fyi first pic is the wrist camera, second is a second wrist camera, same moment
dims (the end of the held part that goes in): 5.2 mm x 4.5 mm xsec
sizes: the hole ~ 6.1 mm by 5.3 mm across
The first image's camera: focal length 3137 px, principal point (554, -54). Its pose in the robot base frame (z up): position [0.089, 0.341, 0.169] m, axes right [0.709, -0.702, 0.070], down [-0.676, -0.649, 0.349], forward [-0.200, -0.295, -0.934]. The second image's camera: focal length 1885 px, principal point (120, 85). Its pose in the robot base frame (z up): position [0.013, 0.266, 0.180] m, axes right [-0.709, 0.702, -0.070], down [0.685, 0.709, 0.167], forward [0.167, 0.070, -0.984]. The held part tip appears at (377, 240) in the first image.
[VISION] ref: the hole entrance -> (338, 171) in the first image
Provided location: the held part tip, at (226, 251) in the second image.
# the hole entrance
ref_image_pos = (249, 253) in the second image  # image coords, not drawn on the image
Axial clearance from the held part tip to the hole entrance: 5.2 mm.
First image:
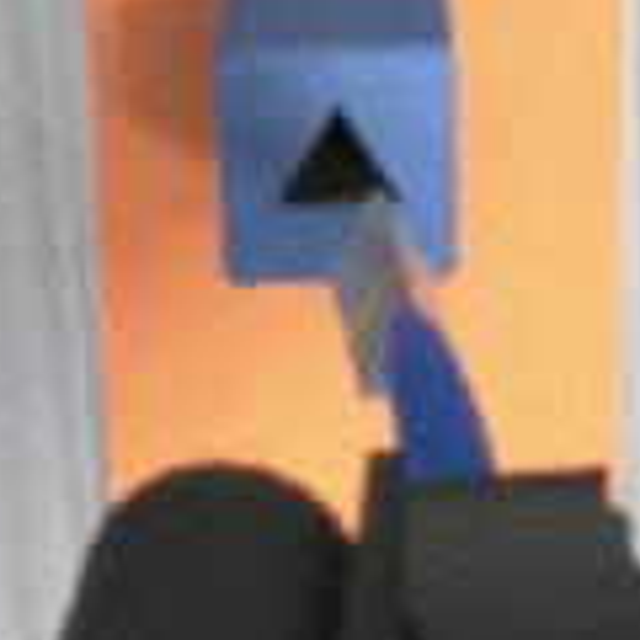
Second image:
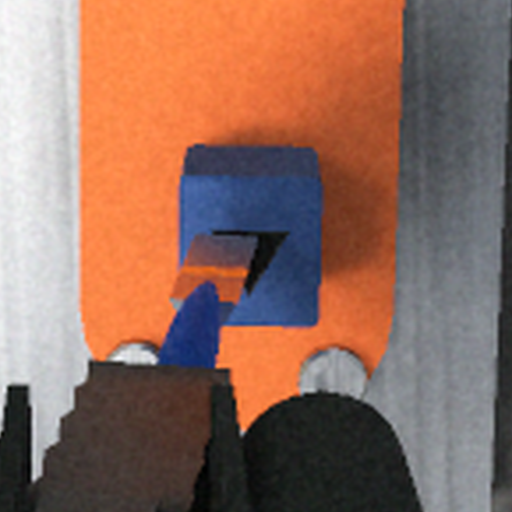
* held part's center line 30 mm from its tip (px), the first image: (462, 511)
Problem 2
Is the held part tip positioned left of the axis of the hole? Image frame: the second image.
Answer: yes
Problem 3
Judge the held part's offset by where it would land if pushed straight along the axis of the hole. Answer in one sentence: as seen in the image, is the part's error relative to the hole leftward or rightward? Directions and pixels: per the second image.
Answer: Its error is leftward.
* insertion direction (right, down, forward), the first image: [-0.07, -0.35, 0.93]
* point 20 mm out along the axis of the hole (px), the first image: (341, 357)
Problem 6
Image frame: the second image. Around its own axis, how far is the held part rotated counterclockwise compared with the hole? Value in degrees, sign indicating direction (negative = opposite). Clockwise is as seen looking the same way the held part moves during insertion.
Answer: -0.2
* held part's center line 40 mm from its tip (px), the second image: (153, 459)
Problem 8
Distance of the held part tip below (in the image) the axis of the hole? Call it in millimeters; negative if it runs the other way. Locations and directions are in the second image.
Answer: -1
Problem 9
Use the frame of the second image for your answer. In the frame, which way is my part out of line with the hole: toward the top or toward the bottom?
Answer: top
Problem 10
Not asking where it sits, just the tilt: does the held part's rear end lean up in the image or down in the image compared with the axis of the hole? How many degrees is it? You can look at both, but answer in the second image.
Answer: down, 4.3°
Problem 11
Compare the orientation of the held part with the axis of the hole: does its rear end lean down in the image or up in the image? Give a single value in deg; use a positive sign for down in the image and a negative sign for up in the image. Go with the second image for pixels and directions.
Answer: 4.3
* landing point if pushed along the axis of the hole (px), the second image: (227, 236)
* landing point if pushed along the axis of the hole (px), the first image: (376, 196)
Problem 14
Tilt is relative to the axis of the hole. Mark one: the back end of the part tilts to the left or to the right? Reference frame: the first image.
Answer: right
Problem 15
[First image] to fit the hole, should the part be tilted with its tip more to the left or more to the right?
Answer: right
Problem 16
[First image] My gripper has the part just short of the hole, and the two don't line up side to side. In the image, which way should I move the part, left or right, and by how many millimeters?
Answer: Left, 2 mm
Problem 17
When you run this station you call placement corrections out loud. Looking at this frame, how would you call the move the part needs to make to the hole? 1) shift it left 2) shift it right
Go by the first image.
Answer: 1
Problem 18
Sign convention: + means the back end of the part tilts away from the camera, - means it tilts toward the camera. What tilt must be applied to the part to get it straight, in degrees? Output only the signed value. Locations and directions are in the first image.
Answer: +4.3
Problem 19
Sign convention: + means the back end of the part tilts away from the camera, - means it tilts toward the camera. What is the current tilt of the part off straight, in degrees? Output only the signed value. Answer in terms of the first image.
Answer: -4.3
